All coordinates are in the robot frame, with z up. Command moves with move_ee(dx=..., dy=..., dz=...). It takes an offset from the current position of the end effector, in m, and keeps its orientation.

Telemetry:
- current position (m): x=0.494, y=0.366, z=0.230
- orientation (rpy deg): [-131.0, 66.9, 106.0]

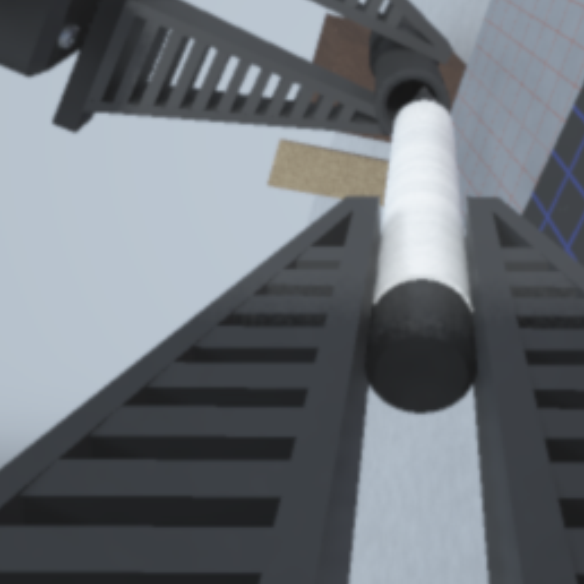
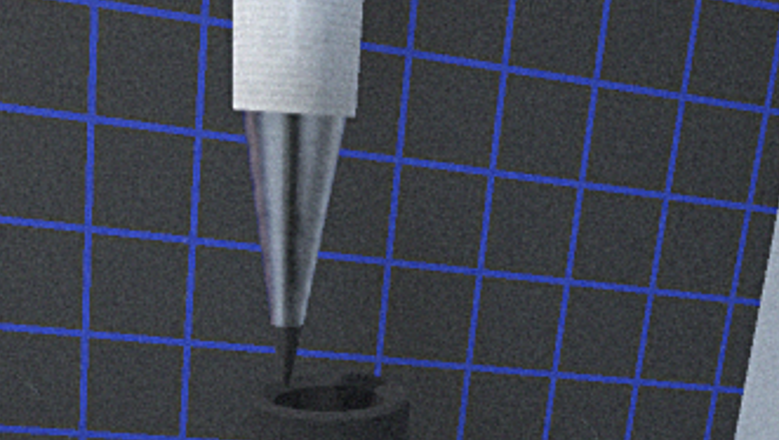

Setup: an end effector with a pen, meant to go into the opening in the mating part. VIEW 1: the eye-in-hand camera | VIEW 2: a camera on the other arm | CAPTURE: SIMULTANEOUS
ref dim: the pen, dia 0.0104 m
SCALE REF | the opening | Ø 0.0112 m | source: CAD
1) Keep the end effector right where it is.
move_ee(dx=0.000, dy=0.000, dz=0.000)
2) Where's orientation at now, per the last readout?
[-131.0, 66.9, 106.0]
